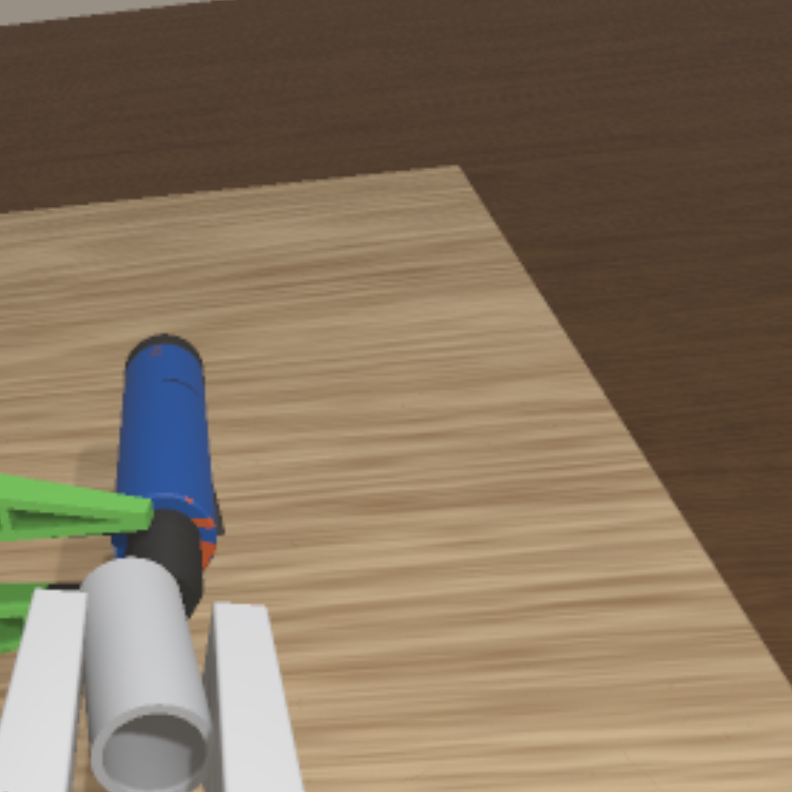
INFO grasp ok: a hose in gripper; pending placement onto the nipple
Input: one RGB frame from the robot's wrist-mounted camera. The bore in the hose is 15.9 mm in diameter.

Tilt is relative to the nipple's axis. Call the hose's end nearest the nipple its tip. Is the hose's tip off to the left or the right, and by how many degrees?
The left, 7°
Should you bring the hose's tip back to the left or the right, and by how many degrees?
The right, 7°
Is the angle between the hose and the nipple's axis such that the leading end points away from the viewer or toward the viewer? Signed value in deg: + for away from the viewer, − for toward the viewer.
0
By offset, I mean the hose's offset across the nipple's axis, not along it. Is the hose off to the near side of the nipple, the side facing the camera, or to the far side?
near
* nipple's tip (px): [163, 602]
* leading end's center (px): [128, 602]
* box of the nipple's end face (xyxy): [132, 574, 195, 629]
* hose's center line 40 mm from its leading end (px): [151, 738]
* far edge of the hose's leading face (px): [127, 646]
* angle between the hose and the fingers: 7°
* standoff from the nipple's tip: 4.7 mm
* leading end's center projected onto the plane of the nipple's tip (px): [128, 589]
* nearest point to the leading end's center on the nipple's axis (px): [163, 615]
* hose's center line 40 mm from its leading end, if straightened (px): [121, 738]
